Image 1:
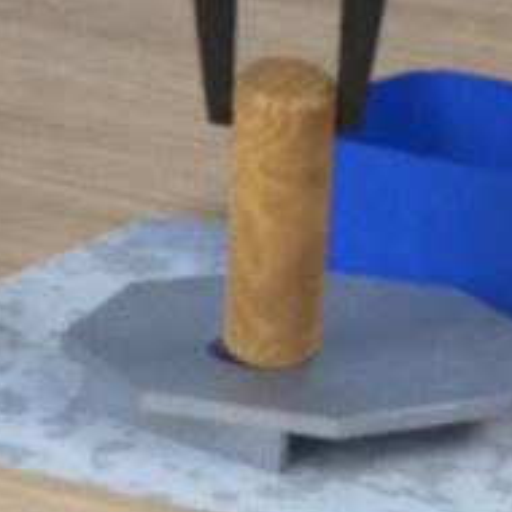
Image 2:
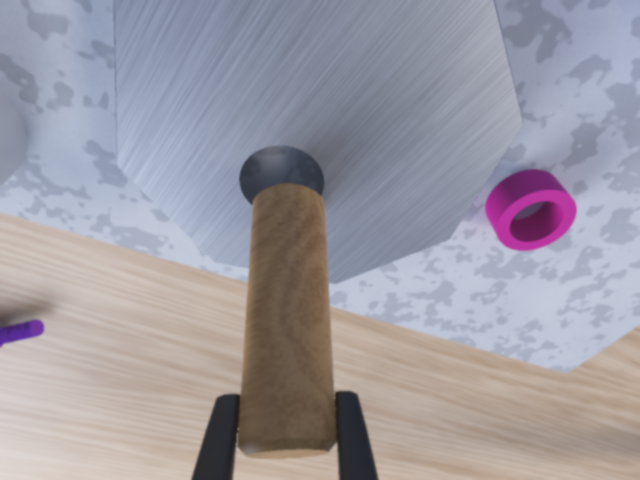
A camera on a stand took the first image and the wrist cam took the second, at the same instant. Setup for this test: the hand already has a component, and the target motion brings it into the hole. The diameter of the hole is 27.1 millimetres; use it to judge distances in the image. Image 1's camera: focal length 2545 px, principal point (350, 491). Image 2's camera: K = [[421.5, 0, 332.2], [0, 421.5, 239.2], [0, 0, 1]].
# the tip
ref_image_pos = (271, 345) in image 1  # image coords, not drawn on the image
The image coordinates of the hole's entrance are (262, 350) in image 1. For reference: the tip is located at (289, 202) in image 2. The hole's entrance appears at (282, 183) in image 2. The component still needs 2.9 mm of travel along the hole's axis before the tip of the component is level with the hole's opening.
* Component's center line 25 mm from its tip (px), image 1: (276, 258)
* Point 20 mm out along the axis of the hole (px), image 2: (279, 222)
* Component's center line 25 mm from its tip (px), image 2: (288, 270)
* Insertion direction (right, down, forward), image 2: [-0.05, -0.65, 0.75]
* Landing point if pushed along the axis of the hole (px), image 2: (289, 197)
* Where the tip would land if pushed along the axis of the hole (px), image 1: (270, 357)

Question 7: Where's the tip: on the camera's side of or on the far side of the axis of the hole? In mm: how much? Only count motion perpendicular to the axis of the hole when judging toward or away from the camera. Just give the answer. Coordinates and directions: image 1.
5.4 mm to the camera's side

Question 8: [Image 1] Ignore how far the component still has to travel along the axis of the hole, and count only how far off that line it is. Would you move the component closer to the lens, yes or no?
No

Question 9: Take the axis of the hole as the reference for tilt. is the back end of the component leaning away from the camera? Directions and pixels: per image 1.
no

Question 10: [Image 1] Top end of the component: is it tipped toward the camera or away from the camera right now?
toward

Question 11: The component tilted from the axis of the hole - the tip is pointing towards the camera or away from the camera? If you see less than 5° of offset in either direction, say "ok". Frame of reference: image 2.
Towards

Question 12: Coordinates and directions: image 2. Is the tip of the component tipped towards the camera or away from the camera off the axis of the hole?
Towards

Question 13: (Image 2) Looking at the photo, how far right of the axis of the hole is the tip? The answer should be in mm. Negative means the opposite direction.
2.6

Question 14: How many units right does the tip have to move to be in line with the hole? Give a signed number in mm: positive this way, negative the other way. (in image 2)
-2.6
